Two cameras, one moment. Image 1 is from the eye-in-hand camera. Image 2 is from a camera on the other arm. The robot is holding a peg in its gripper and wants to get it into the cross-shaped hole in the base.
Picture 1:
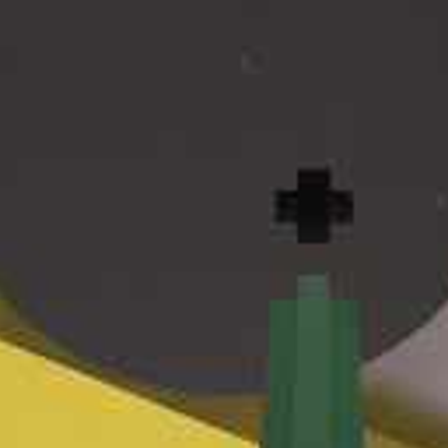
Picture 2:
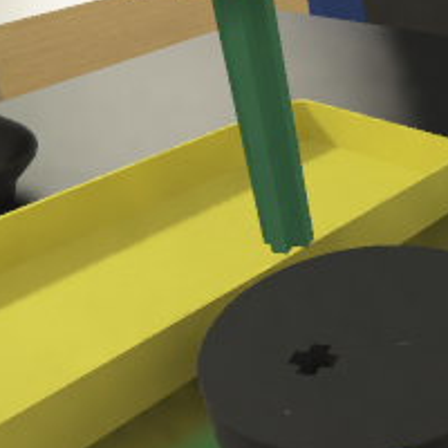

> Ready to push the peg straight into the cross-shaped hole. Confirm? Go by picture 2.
Yes. It's lined up and straight, so push it straight in.
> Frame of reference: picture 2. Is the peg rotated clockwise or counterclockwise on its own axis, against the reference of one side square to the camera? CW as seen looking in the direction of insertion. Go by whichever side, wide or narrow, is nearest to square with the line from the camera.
Clockwise
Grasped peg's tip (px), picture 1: [314, 310]
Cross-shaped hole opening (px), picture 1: [314, 207]
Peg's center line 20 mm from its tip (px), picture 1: [313, 376]
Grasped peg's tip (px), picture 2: [289, 242]
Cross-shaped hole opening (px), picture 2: [313, 359]
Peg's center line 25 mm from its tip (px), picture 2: [273, 158]
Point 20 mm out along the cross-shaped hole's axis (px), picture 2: [303, 305]
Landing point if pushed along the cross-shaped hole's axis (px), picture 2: [312, 359]
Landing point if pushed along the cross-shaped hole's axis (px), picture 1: [314, 208]
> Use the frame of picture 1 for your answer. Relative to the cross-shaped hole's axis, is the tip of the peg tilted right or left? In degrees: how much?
0 deg
